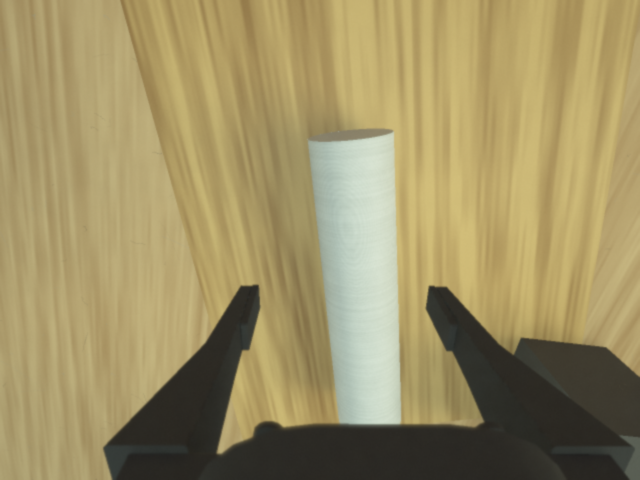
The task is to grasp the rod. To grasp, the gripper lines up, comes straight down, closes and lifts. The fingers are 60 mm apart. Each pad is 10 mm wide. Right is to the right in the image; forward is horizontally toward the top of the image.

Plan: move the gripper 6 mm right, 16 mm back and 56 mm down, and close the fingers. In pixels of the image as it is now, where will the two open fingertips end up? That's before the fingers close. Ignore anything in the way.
(289, 267) and (405, 268)

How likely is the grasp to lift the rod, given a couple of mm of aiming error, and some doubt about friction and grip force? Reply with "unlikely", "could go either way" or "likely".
likely

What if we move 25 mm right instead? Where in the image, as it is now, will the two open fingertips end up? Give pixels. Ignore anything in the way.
(328, 295) and (495, 296)

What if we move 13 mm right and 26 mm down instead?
(300, 264) and (441, 265)
